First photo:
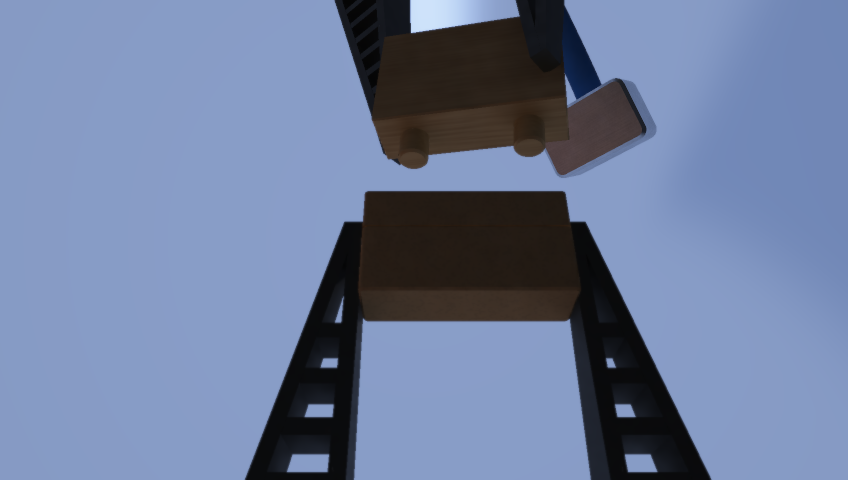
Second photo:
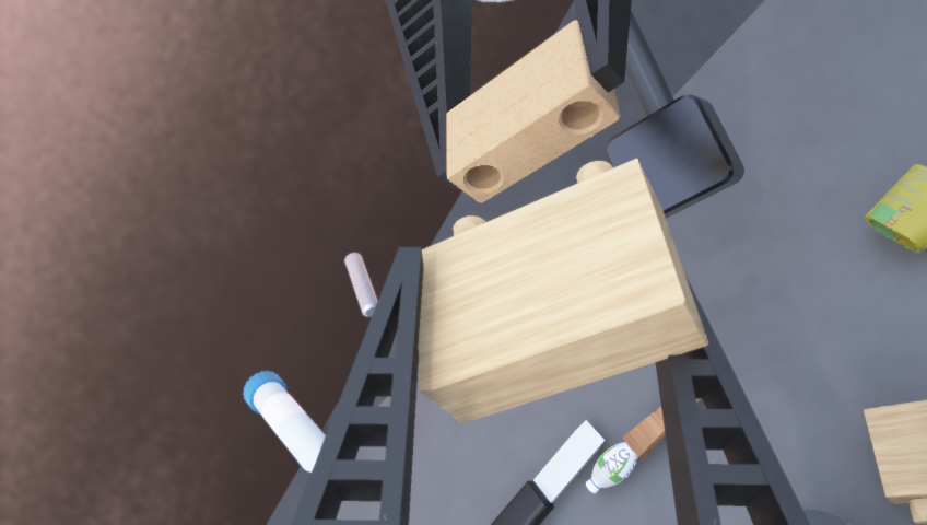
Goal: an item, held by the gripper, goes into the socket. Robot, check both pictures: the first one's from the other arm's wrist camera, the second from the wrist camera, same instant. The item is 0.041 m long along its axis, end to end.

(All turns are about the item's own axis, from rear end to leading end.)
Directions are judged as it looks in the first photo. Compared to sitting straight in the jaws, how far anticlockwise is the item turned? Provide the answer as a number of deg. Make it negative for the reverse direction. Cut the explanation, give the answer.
-28

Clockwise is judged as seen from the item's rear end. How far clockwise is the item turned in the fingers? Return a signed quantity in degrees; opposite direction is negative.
-28
